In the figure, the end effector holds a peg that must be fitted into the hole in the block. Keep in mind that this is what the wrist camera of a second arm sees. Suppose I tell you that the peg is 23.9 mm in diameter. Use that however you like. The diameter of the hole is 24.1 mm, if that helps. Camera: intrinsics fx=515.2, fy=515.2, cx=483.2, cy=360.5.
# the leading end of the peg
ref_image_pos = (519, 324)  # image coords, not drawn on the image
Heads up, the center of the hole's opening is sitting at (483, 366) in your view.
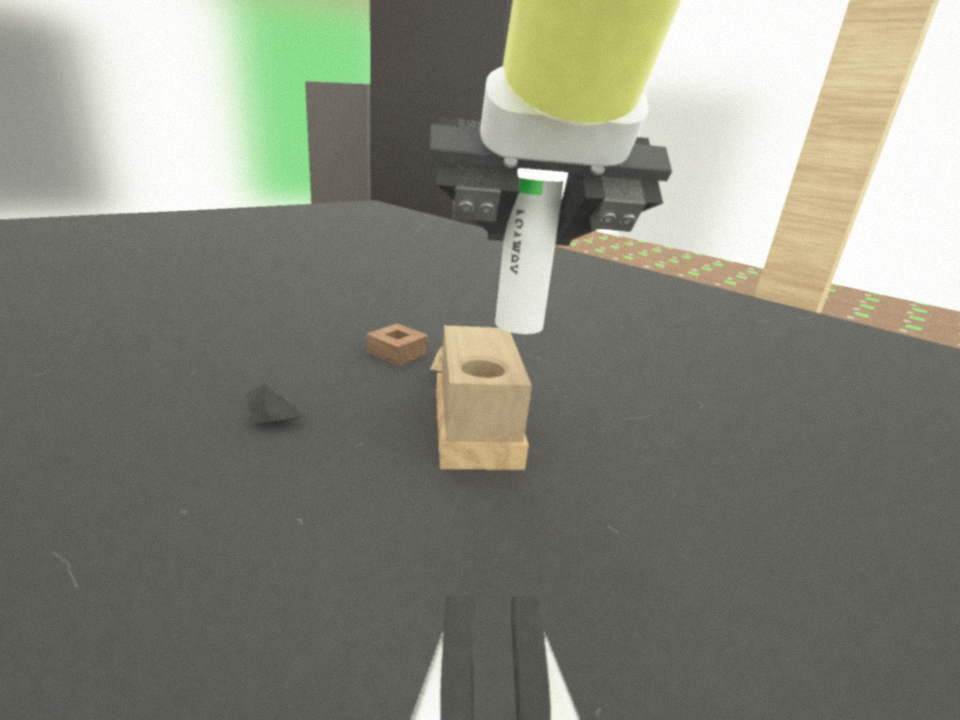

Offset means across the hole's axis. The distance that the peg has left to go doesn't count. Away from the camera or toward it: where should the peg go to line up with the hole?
Away from it
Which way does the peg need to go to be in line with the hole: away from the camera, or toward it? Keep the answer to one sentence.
It needs to go away from the camera.
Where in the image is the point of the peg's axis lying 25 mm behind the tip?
(525, 276)
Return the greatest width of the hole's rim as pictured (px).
44 px
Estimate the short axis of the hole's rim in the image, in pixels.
19 px
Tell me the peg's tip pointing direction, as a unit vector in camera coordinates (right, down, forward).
[-0.09, 0.90, 0.42]
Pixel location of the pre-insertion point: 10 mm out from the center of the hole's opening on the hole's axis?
(485, 349)
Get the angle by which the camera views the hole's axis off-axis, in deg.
64.8°
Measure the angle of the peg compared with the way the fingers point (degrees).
37.2°
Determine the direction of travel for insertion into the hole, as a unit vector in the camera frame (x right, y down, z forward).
[-0.09, 0.90, 0.42]
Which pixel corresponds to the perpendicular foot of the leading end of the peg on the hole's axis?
(488, 315)
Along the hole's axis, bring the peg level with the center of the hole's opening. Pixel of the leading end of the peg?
(512, 377)
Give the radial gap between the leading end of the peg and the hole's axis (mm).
19 mm
